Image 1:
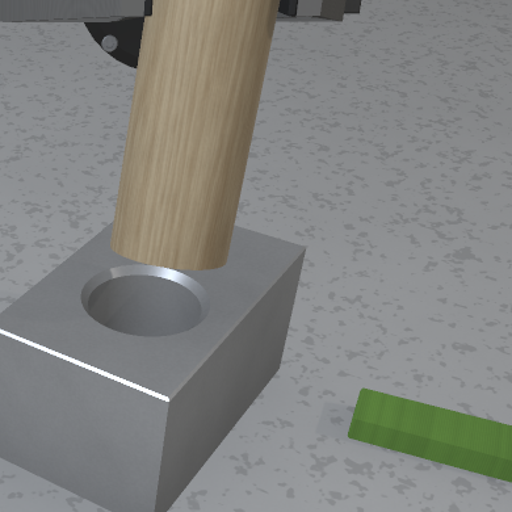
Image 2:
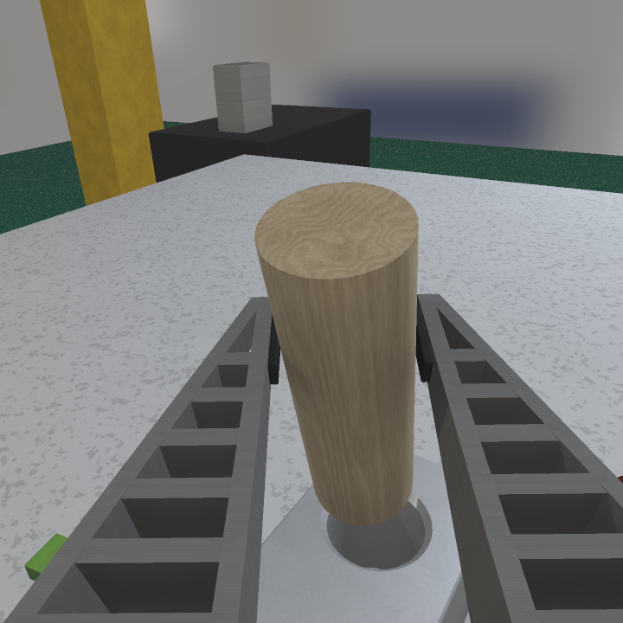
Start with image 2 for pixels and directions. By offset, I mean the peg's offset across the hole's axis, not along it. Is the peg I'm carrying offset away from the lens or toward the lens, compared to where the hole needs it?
It's offset away from the lens.
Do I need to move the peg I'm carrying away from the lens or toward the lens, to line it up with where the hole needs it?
I need to move it toward the lens.
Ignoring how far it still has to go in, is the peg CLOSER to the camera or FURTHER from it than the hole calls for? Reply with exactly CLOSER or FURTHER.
FURTHER
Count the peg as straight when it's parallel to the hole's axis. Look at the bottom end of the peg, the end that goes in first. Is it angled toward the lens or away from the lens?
away
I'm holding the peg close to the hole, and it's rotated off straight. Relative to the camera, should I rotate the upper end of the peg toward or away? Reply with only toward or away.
away
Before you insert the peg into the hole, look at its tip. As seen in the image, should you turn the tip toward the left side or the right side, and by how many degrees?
The left side, 4 degrees
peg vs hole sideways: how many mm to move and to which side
4.4 mm, right
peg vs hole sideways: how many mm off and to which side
4.4 mm, left
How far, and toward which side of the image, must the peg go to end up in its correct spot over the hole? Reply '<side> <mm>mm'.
right 4.4mm
